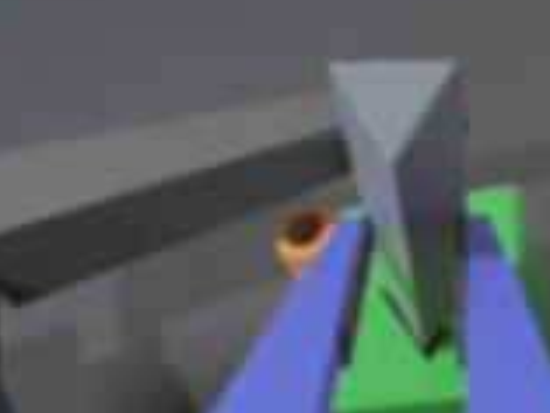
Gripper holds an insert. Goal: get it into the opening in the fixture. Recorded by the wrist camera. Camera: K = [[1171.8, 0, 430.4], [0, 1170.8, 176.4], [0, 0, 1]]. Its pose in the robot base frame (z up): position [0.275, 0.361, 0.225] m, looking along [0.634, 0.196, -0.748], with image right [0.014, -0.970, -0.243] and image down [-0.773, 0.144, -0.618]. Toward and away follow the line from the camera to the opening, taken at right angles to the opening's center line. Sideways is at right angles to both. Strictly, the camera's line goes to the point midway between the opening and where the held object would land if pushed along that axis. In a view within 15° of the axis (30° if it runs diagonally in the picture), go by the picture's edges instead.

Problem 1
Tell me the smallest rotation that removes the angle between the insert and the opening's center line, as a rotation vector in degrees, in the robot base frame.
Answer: [-11, 15, 0]

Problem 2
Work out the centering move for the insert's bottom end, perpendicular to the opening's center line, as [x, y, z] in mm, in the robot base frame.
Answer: [0.4, 0.0, 0.0]

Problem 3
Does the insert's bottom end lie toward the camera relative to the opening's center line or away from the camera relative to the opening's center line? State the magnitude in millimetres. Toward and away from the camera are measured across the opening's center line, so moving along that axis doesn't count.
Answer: 0 mm

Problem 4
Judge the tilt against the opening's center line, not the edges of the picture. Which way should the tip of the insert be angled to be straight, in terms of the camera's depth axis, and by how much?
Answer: Toward the camera, 18°

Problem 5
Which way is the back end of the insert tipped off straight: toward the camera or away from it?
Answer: The back end is tipped toward the camera.

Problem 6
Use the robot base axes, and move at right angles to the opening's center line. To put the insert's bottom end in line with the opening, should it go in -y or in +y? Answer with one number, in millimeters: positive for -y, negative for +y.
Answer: 0

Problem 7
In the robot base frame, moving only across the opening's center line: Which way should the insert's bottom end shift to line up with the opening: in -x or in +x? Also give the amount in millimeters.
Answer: 0 mm

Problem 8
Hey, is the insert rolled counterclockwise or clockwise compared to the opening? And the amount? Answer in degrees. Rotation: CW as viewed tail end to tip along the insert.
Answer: Clockwise, 2 degrees
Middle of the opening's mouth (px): (429, 309)
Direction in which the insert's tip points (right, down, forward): [0.04, 0.41, 0.91]
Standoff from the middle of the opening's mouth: 3 mm
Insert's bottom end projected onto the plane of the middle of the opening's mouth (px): (429, 310)
